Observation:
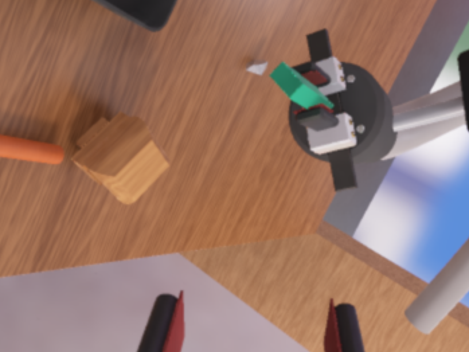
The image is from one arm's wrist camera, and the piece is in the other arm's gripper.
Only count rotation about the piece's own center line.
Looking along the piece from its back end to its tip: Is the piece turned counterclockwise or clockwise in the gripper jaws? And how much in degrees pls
Clockwise, 31°
